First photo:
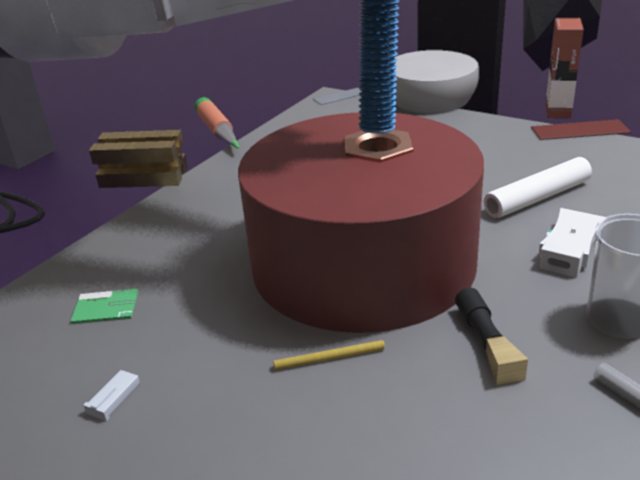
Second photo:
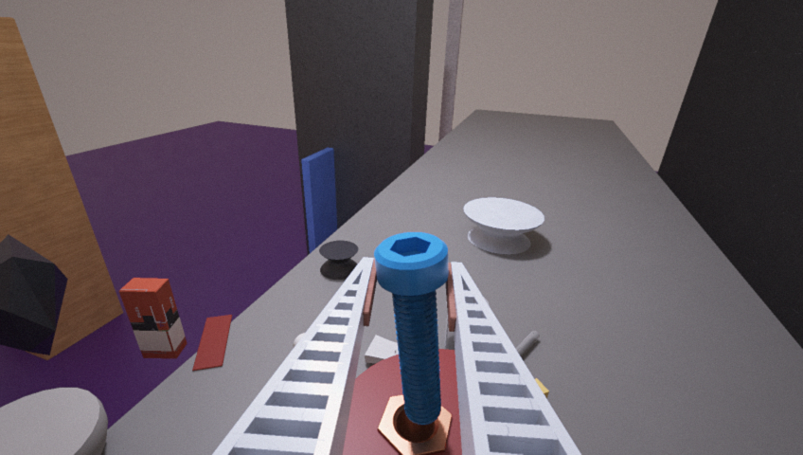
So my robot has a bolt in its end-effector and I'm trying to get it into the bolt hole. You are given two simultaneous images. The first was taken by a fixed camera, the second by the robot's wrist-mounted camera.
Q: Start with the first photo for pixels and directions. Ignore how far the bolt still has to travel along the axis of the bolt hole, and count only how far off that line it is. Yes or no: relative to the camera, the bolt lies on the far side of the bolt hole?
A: No

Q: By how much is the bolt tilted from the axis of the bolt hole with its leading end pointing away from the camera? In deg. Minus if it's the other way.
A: -6

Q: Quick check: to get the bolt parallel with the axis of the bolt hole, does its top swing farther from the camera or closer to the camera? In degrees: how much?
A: 6 degrees closer

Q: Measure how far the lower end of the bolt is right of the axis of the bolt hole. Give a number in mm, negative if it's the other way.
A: -0.4
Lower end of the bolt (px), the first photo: (376, 128)
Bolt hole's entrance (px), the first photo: (377, 141)
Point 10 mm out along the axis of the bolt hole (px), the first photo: (377, 124)
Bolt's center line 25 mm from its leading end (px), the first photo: (377, 81)
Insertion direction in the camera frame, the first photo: [0.07, 0.84, 0.54]
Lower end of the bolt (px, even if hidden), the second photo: (423, 409)
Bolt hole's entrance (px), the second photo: (415, 421)
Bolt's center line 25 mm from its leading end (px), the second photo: (420, 374)
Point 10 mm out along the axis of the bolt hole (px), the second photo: (416, 408)
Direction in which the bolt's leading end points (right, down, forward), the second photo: [0.09, 0.90, 0.43]
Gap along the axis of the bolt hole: 9.4 mm
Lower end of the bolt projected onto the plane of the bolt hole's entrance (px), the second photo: (421, 420)
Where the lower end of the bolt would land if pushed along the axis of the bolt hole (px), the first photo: (377, 144)
